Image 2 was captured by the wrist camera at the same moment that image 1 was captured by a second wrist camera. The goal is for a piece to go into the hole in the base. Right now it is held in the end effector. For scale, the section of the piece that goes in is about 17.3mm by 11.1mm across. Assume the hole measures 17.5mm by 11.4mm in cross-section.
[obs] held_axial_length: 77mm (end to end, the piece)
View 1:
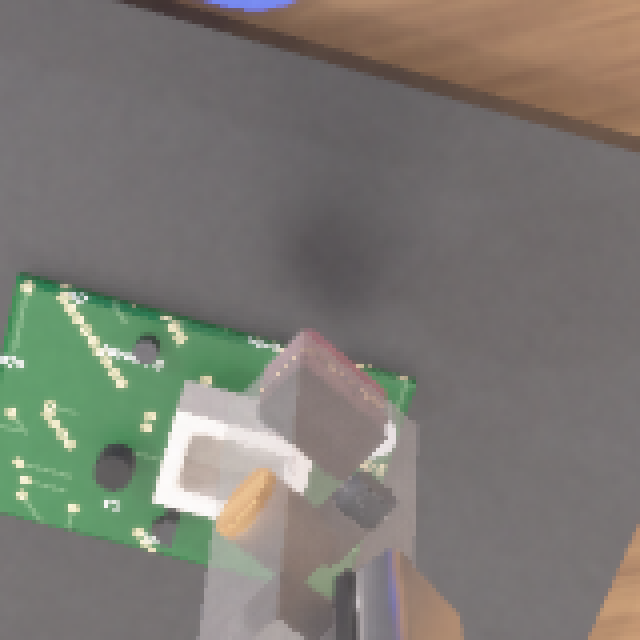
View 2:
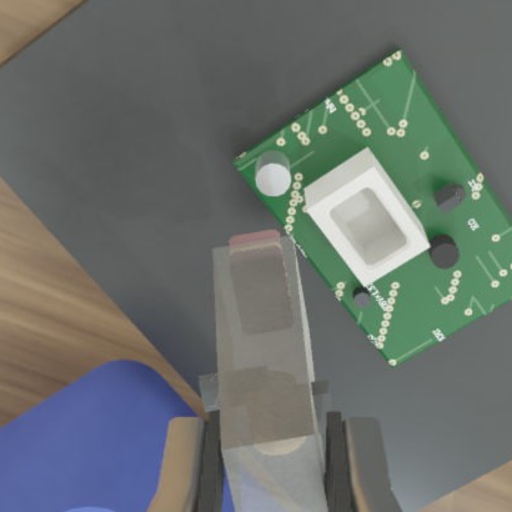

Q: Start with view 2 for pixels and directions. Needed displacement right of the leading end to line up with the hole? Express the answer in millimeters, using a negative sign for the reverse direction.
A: 25.3

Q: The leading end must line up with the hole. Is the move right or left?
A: Right

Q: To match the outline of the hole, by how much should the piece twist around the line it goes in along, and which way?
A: Anticlockwise, 26°.

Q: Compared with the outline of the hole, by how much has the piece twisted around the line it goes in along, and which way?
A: Clockwise, 26°.

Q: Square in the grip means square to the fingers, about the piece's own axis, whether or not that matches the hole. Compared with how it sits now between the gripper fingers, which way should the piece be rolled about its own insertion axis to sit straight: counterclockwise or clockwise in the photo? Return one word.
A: clockwise

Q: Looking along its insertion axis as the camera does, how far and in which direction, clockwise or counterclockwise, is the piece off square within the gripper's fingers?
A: It's 9° counterclockwise off square in the fingers.

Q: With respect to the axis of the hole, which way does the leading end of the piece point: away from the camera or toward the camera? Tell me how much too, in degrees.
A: 1° away

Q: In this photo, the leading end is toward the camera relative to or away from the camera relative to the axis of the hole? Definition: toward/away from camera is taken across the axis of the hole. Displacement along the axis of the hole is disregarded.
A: Away

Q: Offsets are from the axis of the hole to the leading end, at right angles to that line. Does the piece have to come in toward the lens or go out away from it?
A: in

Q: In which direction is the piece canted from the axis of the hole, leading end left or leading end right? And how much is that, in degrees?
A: 2° left

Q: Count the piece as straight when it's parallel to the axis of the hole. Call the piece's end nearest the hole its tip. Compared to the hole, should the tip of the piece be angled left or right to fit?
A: Right.
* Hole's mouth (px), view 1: (234, 475)
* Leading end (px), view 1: (325, 381)
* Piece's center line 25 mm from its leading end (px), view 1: (319, 459)
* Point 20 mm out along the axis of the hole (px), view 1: (222, 536)
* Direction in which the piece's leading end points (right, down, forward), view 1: [0.04, -0.45, 0.89]
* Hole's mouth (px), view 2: (369, 228)
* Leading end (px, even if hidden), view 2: (259, 266)
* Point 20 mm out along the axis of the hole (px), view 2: (379, 269)
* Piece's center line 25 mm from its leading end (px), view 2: (264, 320)
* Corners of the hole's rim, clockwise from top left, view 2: (326, 213), (369, 185), (410, 243), (368, 269)
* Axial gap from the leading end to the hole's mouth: 6.5 mm
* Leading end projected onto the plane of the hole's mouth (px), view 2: (259, 253)
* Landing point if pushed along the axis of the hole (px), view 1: (326, 365)
